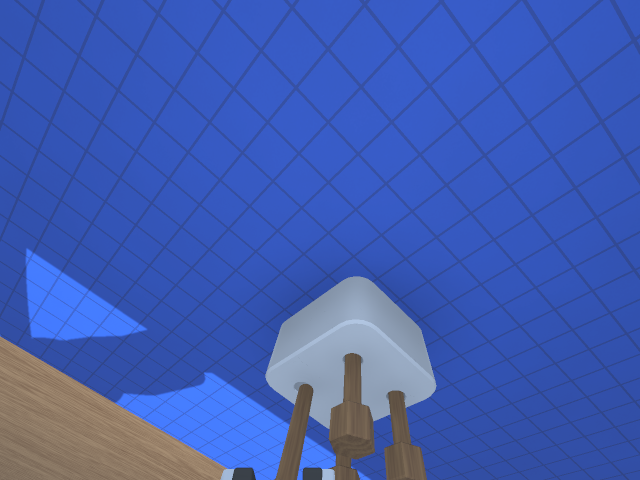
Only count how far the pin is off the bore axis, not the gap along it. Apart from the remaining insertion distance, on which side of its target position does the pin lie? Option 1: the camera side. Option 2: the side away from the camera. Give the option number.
1
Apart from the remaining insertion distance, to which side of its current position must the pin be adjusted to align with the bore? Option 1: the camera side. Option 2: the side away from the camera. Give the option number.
2
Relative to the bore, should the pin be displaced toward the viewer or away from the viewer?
Away from the viewer
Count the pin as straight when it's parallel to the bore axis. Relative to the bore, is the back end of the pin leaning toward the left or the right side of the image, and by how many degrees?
Toward the left side, 2.4 degrees
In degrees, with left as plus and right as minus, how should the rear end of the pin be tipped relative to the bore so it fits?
-2.4°
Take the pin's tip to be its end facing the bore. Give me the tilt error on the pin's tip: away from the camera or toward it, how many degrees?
Away from the camera, 15.7°
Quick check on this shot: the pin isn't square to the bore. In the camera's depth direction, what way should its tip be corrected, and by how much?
Toward the camera, 15.7°
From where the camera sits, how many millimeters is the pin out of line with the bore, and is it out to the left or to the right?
2 mm, to the right
